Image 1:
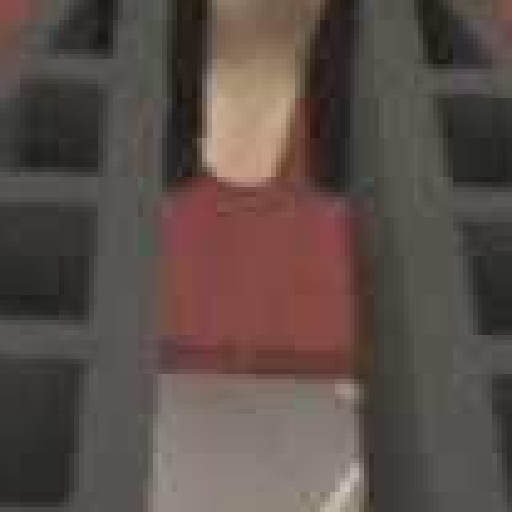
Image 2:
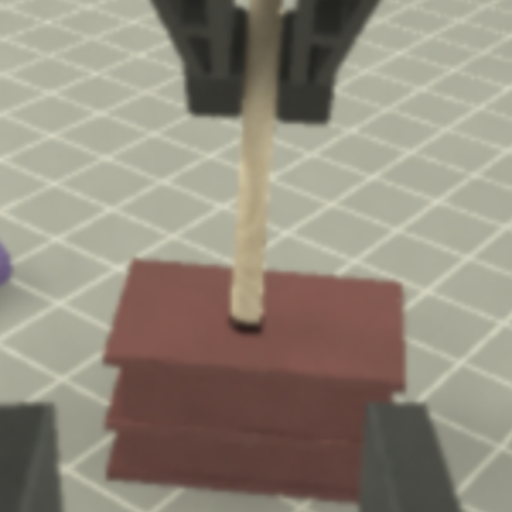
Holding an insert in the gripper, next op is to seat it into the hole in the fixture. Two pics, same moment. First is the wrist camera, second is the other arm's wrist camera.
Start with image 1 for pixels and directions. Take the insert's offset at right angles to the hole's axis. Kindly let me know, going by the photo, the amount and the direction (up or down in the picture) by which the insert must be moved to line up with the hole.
Up, 0.7 mm
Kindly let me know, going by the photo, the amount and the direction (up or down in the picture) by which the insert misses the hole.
Down, 0.7 mm
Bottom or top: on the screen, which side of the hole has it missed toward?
bottom
